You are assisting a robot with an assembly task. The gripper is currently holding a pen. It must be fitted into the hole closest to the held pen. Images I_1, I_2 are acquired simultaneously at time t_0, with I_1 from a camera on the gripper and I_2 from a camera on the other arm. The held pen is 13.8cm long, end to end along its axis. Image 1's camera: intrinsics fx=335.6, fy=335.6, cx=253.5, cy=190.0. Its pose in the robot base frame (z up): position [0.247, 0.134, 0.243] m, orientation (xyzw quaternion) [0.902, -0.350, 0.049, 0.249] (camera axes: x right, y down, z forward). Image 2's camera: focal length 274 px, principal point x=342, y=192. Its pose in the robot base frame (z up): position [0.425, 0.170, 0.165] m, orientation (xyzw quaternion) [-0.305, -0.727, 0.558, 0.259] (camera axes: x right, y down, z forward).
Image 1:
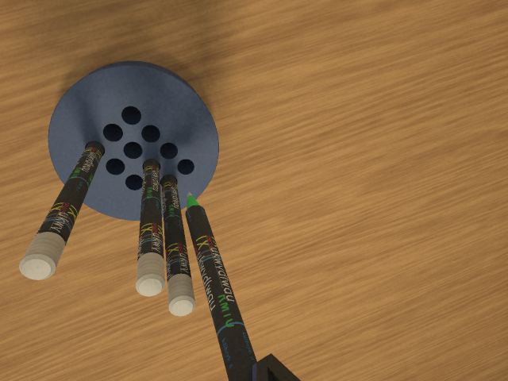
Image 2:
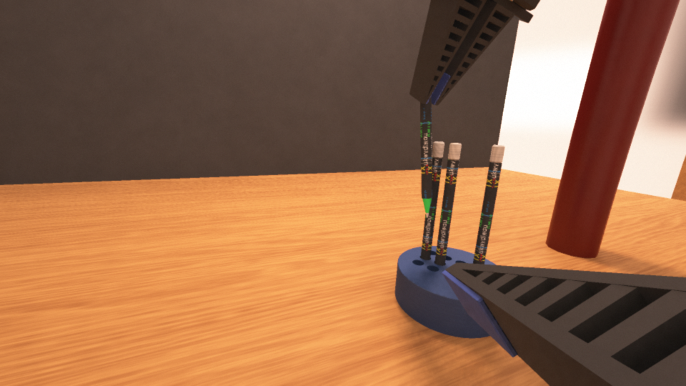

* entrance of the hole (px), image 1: x=185, y=166
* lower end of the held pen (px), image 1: x=188, y=192
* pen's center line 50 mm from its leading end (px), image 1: x=210, y=263
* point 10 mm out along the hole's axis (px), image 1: x=187, y=172
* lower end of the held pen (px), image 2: x=427, y=217
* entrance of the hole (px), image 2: x=418, y=262
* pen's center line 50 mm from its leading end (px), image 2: x=426, y=159
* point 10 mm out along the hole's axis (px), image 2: x=419, y=252
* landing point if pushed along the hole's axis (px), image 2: x=421, y=264
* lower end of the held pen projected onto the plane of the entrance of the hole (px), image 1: x=182, y=162
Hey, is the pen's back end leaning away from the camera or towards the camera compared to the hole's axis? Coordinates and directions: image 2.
away
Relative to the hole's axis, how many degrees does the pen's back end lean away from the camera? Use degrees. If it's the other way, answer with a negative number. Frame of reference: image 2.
6.2
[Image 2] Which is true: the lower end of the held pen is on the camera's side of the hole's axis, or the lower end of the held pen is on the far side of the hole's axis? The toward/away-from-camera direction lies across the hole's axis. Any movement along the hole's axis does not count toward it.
camera's side
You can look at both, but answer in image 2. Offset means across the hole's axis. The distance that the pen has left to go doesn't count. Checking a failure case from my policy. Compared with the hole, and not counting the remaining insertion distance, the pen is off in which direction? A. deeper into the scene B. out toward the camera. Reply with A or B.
B
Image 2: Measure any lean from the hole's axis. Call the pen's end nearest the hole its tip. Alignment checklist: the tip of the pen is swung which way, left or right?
right
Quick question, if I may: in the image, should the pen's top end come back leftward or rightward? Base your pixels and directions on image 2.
It should come back 6.8° rightward.
